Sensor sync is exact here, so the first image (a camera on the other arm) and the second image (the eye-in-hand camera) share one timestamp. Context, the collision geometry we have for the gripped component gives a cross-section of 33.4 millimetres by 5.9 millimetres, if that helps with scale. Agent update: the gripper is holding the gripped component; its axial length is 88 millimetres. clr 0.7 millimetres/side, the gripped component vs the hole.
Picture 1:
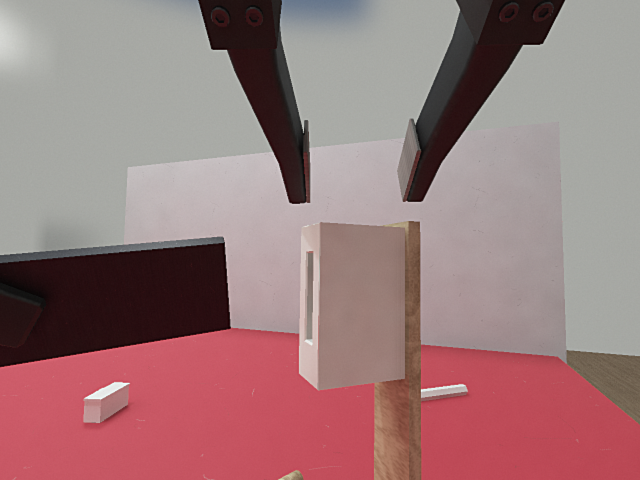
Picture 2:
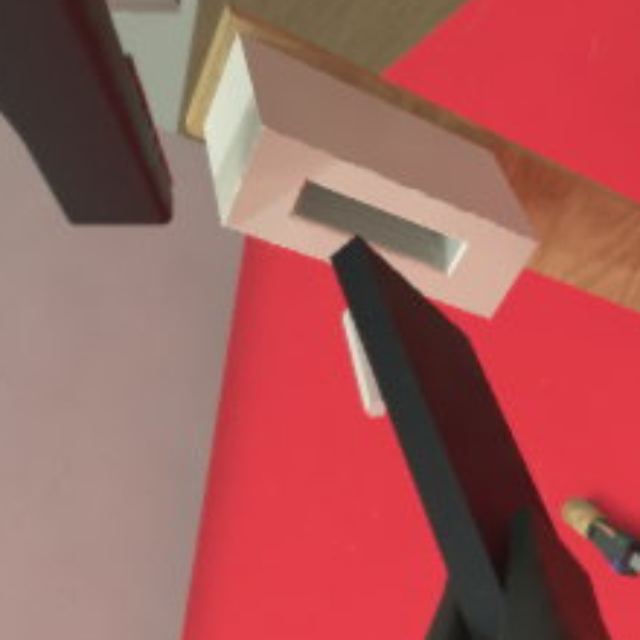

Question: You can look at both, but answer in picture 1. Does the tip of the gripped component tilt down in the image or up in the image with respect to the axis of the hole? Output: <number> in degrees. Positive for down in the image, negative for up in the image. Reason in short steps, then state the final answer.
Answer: Tip at [227, 283]
50 mm back along its center line: [57, 305]
If it were straight, that would be at [53, 285]
The difference has a component of 20.2 px down in the image
At about 3.4 px/mm, that's 20.2 / 3.4 = 5.9 mm
Its tail end leans asin(5.9 / 50) = 7° that way, so its tip points up in the image
Final answer: -7
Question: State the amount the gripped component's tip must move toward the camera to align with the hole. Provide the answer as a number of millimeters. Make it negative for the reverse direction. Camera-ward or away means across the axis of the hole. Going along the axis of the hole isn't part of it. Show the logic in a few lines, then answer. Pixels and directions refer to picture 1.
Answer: Picture 1: tip at [227, 283], hole at [308, 296]
Picture 2: tip at [403, 299], hole at [382, 230]
Let g be the gap along the axis, d the offset away from picture 1's camera, and s the offset downward in picture 1
s ≈ -5.2 mm
In picture 1 it looks 28.4 mm out along the axis: 0.93 g + 0.36 d + 0.01 s = 28.4
In picture 2 it looks -0.6 mm across the axis (right is positive): -0.64 d + 0.77 s = -0.6
Solving: g = 32.7 mm, d = -5.3 mm
Final answer: -5.3
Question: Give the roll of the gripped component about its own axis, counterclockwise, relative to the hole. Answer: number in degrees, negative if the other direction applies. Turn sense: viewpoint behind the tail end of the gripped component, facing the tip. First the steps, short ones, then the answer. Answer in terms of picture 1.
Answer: Across its tip, its midline runs from [224, 239] to [230, 324]
Matched to the hole, that would run from [222, 236] to [231, 331]
So it's rolled about 24° clockwise
Final answer: -24
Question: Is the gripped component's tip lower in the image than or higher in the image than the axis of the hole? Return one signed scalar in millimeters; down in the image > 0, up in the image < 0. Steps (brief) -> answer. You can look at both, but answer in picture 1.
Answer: Tip at [227, 283], hole at [308, 296]
Gap along the axis ≈ 32.5 mm
Pushed straight in, it lands at [313, 283]
Its miss has a component of 13.5 px up in the image
Scale that way ≈ 2.59 px/mm
Offset = 13.5 / 2.59 = 5.2 mm
Final answer: -5.2
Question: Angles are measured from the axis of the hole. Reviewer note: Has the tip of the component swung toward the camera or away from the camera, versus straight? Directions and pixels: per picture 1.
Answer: The tip has swung 5° toward the camera.
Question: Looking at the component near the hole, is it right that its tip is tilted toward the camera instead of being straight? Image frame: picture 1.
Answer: Yes
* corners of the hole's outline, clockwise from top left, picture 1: [306, 253], [313, 252], [311, 343], [304, 339]
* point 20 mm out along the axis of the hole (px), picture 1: [258, 298]
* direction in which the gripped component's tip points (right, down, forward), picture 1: [0.94, -0.09, 0.32]
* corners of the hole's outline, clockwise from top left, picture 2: [307, 181], [464, 244], [447, 272], [292, 215]
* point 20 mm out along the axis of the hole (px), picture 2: [404, 289]
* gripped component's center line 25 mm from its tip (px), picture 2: [449, 407]
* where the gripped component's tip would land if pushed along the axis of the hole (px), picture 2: [367, 198]
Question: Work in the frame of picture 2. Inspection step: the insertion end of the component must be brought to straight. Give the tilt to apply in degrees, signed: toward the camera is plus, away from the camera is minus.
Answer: -8°
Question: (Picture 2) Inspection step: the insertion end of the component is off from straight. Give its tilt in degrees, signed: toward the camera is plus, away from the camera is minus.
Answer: 8°
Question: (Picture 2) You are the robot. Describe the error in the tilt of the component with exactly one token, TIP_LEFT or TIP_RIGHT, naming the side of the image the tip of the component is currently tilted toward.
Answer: TIP_LEFT
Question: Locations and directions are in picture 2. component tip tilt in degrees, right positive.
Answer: -2
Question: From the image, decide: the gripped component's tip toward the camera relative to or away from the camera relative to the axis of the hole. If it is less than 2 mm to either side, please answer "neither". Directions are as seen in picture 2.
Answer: toward
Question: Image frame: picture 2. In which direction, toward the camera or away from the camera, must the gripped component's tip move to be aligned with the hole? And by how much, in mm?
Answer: 7.4 mm away
